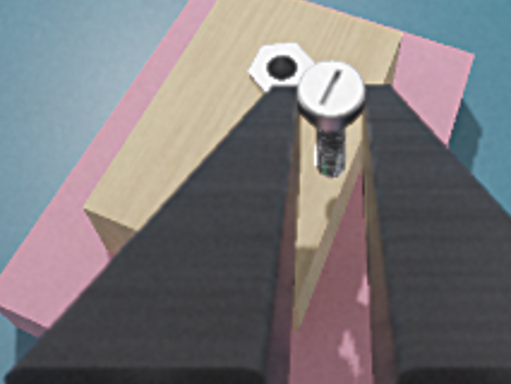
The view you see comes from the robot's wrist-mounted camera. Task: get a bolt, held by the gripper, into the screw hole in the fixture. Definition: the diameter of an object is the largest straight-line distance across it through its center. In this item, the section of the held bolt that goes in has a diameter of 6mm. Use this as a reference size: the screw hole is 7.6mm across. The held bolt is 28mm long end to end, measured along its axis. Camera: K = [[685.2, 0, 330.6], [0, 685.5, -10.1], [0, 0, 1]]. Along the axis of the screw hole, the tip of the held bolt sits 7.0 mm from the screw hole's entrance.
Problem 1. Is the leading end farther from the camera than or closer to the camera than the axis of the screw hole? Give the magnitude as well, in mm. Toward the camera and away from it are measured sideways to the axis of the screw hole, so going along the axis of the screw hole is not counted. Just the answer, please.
27.9 mm closer

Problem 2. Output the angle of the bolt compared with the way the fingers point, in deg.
62.8

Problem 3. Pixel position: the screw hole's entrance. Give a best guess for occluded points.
(282, 67)

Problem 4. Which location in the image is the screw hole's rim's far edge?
(282, 54)

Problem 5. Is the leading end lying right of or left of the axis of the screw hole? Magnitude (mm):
10.7 mm right

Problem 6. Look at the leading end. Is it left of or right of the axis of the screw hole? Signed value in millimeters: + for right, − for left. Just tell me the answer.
10.7

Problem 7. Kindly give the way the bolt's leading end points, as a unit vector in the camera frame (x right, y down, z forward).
[0.00, 0.65, 0.76]

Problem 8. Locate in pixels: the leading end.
(331, 165)

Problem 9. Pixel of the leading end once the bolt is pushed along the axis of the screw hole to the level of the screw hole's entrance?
(329, 181)

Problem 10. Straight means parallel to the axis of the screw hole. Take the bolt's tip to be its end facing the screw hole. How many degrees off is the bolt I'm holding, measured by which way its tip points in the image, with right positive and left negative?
2.1°
